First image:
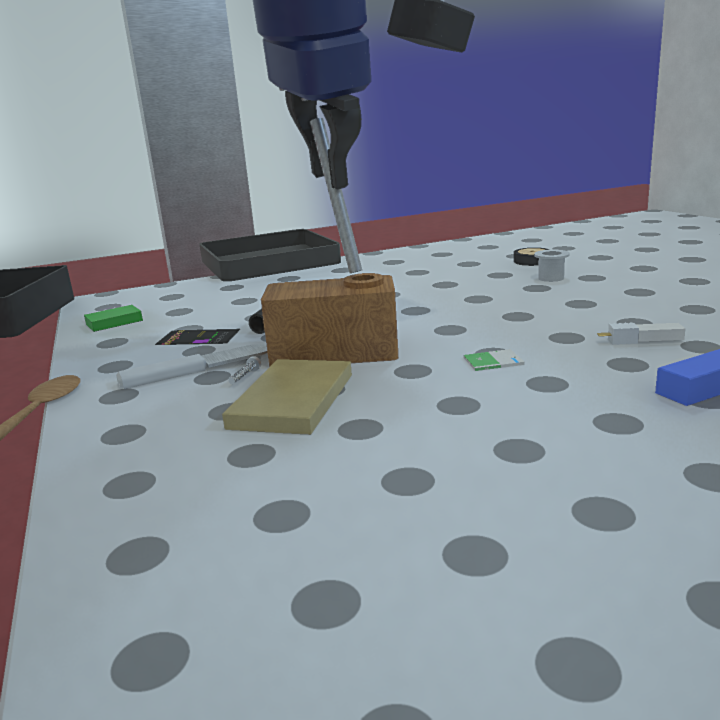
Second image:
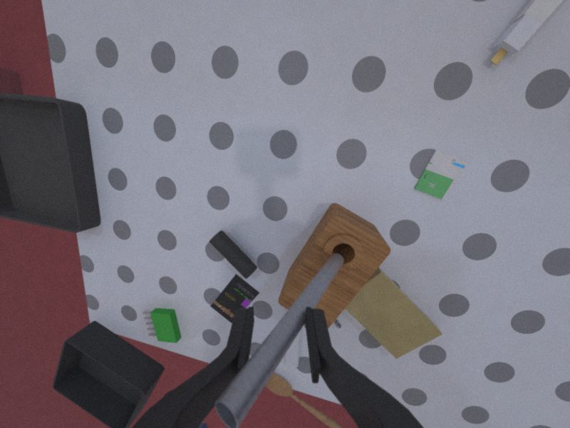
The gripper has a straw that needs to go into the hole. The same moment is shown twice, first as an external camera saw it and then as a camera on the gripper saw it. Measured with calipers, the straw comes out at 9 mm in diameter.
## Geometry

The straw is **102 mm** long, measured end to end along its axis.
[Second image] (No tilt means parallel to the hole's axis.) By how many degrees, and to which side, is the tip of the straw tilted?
19° to the right
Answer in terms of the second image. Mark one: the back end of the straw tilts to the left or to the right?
left
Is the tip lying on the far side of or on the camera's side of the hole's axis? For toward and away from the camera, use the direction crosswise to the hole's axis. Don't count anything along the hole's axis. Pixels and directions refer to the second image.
Far side
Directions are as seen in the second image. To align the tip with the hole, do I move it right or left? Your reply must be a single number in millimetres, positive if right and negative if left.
4.6
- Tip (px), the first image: (356, 271)
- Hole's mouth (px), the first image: (363, 277)
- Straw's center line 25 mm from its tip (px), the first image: (346, 235)
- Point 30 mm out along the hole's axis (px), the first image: (360, 232)
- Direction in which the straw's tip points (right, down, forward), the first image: [0.25, 0.96, 0.07]
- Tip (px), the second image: (337, 259)
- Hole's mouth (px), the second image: (343, 253)
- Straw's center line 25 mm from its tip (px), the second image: (324, 278)
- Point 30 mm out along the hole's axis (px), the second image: (347, 277)
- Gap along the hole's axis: 3.9 mm
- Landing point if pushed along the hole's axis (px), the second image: (336, 257)
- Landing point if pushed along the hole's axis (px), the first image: (356, 277)
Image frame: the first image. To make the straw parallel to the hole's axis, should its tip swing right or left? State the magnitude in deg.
10 degrees left
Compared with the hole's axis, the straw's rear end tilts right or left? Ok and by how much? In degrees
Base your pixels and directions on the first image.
10 degrees left
